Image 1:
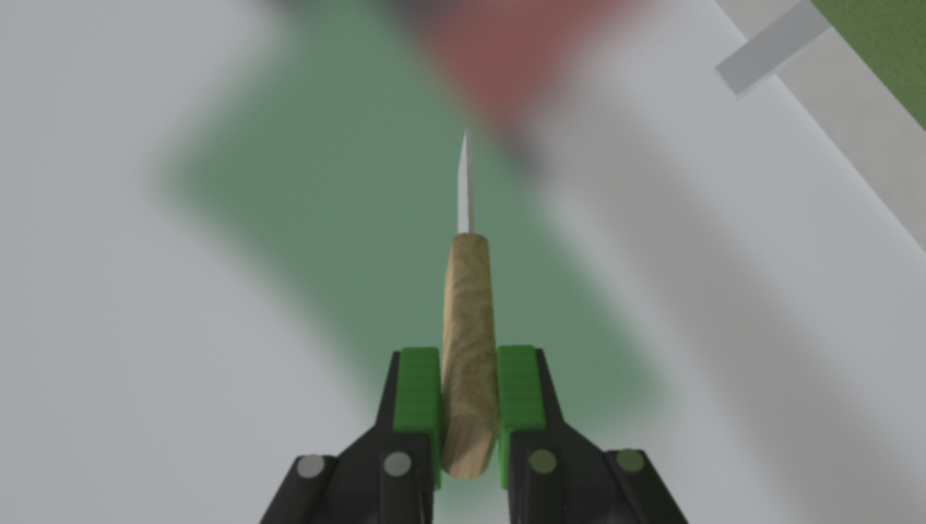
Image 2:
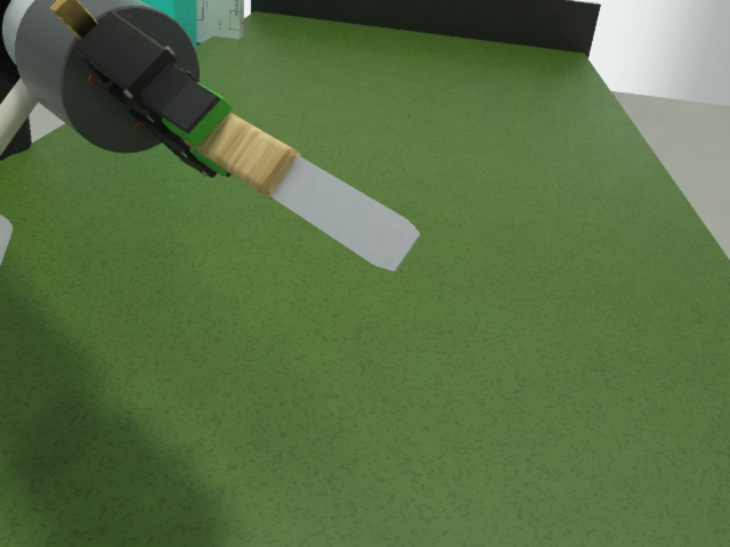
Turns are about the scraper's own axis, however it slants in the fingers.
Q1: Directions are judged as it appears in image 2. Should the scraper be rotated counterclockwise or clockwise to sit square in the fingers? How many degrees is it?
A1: clockwise, 10°

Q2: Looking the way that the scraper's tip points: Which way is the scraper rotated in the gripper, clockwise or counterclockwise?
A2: clockwise

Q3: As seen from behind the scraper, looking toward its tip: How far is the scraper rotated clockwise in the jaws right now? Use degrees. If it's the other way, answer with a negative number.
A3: 10
